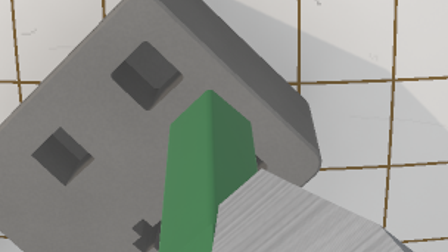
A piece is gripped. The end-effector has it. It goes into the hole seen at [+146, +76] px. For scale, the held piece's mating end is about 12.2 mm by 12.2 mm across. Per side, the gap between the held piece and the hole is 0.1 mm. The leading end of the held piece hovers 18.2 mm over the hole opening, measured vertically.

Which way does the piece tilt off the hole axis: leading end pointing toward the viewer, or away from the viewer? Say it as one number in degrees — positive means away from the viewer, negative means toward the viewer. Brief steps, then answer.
If it were straight, the piece would be seen about 22° from end-on
It's seen about 28° from end-on
Its rear end leans 28 - 22 = 6° away from the viewer, so its leading end points toward the viewer
So: -6
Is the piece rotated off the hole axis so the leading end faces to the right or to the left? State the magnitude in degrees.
6° left
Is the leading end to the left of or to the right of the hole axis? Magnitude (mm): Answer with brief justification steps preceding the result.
Leading end at [210, 126], hole at [146, 76]
Gap along the axis ≈ 18.2 mm
Pushed straight in, it lands at [215, 95]
Its miss has a component of 71.2 px to the right
Scale that way ≈ 4.44 px/mm
Offset = 71.2 / 4.44 = 16.0 mm
So: 16.0 mm right
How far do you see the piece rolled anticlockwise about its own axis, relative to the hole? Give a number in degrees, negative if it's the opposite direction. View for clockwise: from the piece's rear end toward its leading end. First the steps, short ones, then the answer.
Across its leading end, its midline runs from [188, 107] to [232, 143]
Matched to the hole, that would run from [188, 107] to [232, 144]
So it's rolled about 1° anticlockwise
So: 1
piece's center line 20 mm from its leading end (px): [211, 179]
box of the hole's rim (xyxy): [108, 39, 185, 112]
